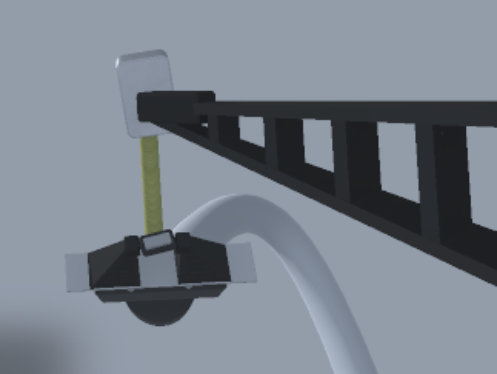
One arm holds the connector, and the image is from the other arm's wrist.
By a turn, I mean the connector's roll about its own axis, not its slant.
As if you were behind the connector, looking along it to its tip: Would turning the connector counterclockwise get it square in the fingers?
yes
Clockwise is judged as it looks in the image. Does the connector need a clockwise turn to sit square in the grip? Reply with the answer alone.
yes
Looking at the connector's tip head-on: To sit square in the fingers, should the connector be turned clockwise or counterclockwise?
clockwise
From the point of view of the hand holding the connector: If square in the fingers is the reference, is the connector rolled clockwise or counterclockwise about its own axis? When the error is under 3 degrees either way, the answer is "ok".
clockwise
